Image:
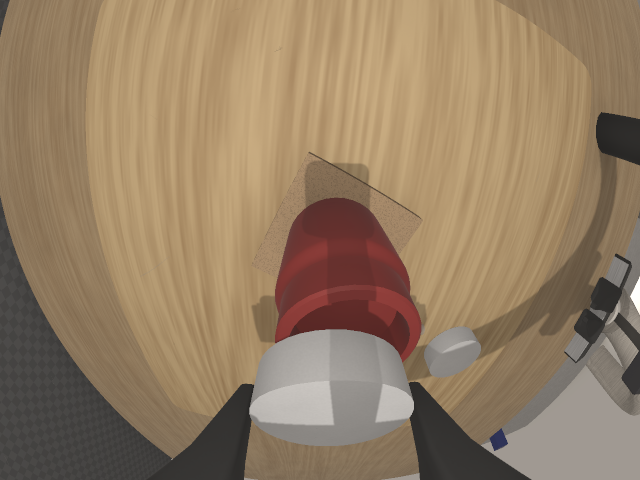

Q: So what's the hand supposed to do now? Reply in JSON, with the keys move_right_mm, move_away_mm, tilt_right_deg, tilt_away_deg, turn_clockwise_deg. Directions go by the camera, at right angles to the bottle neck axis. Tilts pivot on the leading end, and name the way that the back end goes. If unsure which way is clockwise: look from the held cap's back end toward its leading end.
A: {"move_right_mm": 8.4, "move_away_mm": -17.6, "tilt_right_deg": 0, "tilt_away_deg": 0, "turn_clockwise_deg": 0}
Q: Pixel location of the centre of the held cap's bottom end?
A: [330, 377]
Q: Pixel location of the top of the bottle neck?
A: [350, 346]
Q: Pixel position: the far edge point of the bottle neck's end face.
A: [351, 383]
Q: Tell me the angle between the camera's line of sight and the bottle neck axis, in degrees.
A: 50°
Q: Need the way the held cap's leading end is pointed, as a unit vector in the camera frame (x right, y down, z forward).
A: [0.00, -0.42, 0.91]
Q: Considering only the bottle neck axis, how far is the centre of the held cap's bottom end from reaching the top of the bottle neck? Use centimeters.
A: 0.13 cm
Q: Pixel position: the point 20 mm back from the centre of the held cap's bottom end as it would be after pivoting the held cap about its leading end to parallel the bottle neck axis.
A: [332, 420]
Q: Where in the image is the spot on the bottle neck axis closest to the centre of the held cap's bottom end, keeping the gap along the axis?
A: [350, 349]
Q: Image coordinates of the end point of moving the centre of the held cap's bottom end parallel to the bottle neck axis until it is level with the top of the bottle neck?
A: [330, 375]
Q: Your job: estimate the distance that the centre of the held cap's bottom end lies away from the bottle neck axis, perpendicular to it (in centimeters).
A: 1.95 cm
